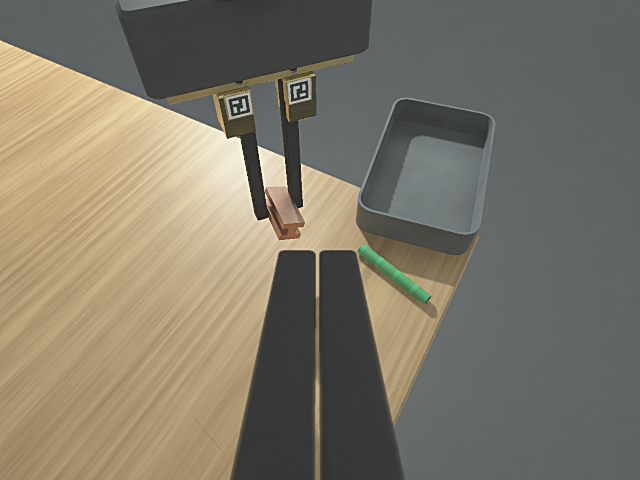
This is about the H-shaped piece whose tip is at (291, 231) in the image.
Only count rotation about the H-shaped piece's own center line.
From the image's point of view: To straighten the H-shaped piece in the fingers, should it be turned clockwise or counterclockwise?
counterclockwise

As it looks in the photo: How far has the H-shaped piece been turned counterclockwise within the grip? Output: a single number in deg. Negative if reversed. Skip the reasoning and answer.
-19

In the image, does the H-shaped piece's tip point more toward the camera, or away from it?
toward

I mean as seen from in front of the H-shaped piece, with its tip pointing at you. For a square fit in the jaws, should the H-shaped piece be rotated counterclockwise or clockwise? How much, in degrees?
counterclockwise, 19°

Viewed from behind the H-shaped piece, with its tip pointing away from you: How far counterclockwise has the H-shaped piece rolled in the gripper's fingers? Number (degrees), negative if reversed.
19
